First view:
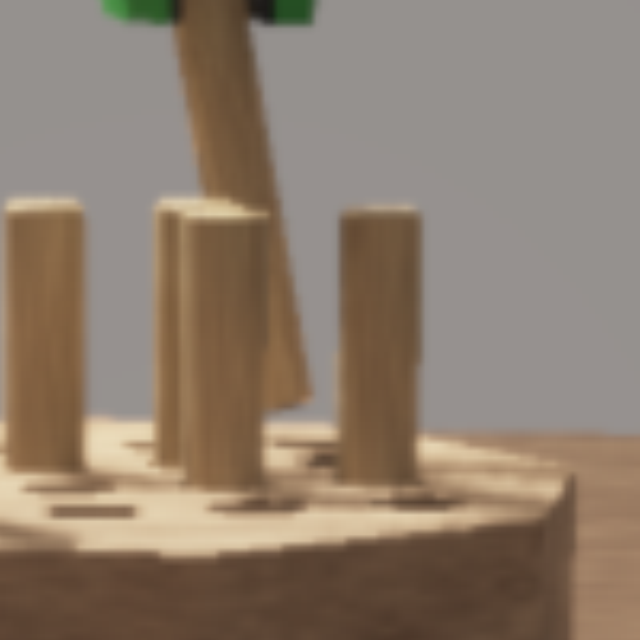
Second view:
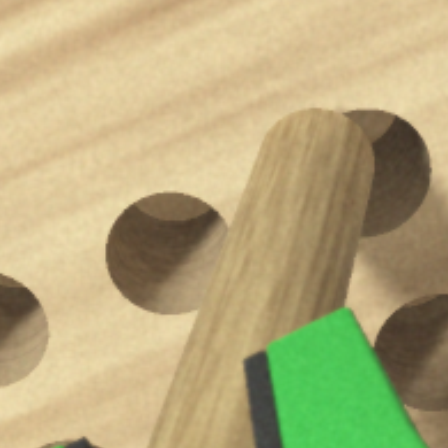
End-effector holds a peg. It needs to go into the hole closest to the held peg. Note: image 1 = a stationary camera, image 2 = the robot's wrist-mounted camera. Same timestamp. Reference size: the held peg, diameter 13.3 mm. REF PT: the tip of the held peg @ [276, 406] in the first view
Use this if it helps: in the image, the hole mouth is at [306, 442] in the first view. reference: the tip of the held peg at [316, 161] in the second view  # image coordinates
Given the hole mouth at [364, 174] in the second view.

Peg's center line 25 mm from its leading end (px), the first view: [252, 267]
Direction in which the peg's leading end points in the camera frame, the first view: [0.17, 0.96, 0.22]
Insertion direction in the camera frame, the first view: [-0.01, 0.98, 0.18]
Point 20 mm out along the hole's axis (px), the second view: [379, 230]
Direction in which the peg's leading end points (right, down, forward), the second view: [0.20, -0.52, 0.83]
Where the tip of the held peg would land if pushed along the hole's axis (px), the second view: [314, 146]
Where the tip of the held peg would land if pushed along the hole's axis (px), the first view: [276, 439]
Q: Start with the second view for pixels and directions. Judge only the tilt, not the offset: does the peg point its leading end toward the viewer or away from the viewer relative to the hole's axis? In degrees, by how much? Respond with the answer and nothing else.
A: 2° toward
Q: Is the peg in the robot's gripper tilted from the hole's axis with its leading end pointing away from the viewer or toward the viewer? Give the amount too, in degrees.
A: 2° toward
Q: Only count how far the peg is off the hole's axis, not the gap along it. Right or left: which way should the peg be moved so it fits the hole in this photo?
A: right
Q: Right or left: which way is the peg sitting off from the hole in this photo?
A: left
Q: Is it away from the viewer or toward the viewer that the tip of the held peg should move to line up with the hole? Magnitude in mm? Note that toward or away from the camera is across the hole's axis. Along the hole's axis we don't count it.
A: 4.8 mm away
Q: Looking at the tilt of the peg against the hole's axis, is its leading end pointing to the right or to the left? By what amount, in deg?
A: 10° right
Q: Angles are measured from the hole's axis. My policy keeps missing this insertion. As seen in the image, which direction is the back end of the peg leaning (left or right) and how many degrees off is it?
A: Left, 10 degrees
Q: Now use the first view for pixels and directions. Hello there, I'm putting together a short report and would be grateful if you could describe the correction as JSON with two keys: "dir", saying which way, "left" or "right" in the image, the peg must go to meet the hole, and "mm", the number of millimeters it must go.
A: {"dir": "right", "mm": 5.3}
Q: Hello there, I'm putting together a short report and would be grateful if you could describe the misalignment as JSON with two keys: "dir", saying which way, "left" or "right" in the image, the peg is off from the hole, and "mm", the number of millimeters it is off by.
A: {"dir": "left", "mm": 5.3}
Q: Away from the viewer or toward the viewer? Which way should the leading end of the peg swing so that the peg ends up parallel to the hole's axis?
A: Toward
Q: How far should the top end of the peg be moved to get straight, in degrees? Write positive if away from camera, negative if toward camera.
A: +3°
